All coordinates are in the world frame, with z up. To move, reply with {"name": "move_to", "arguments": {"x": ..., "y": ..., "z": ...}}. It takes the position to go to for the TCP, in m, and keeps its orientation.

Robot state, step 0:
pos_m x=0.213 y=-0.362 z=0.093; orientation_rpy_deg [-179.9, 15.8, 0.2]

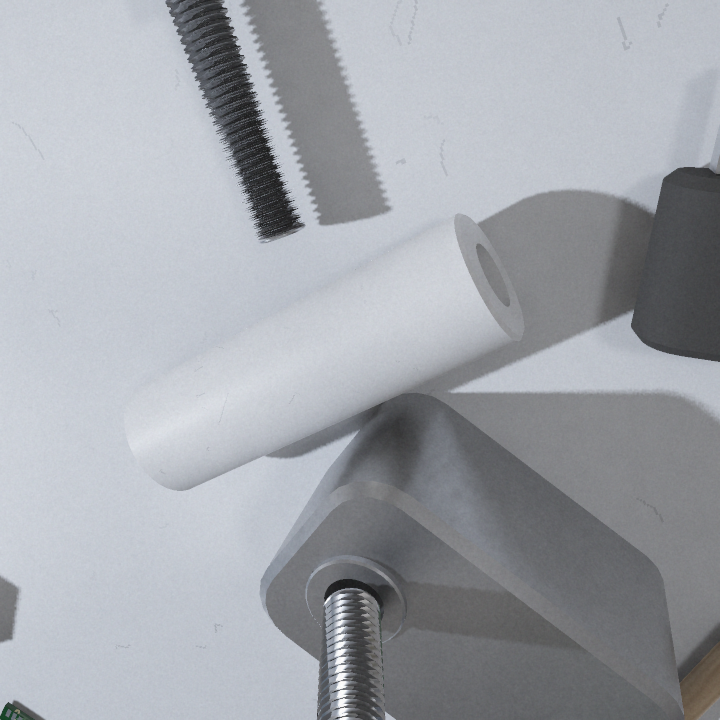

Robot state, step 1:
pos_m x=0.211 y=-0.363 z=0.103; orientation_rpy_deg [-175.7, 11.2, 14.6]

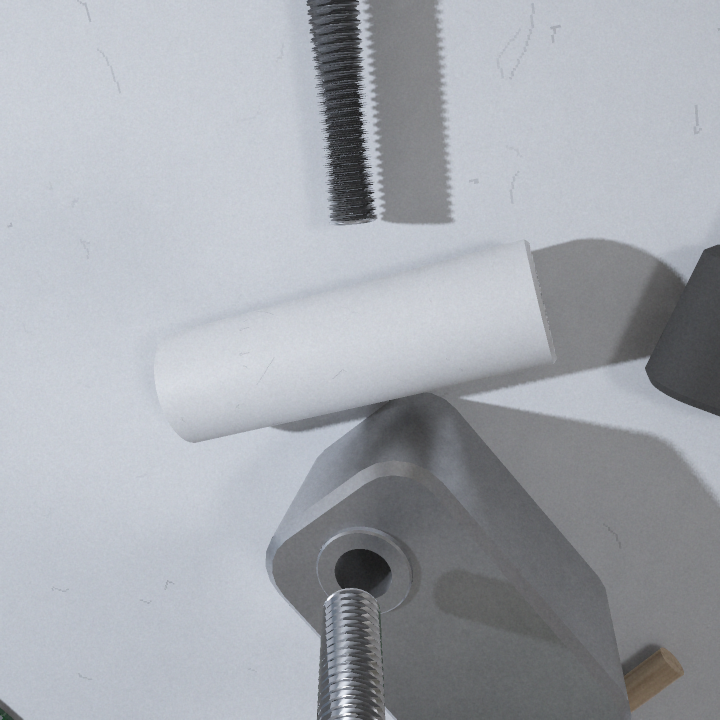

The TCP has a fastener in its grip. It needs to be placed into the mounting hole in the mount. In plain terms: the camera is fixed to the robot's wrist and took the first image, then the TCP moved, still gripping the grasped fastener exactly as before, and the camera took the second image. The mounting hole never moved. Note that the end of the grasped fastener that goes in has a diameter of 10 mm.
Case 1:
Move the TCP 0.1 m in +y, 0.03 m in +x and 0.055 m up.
{"name": "move_to", "arguments": {"x": 0.241, "y": -0.263, "z": 0.158}}
